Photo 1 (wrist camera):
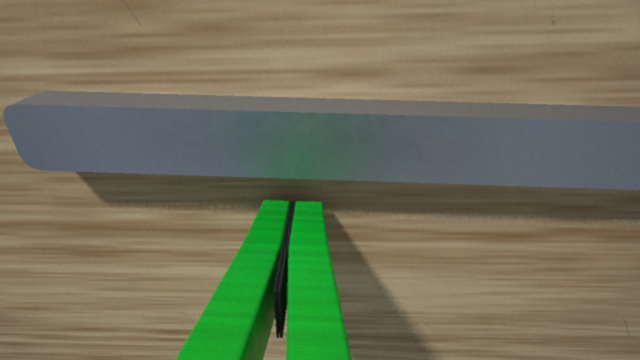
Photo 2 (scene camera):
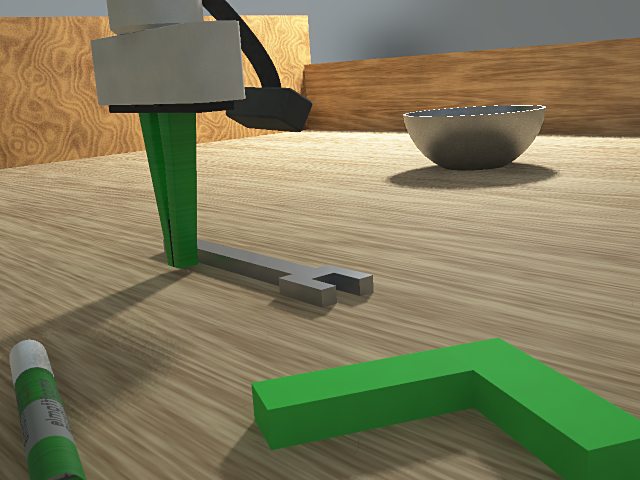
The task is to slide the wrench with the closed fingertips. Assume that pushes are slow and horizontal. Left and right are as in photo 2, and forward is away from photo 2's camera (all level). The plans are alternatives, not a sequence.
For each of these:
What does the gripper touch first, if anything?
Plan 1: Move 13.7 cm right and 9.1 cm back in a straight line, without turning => The wrench
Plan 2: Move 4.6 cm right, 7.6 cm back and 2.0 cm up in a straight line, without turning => Nothing
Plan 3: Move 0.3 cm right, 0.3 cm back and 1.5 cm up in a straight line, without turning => Nothing
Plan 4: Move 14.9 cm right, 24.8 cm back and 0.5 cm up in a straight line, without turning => The L-shaped block
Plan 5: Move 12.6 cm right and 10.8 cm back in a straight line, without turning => The wrench
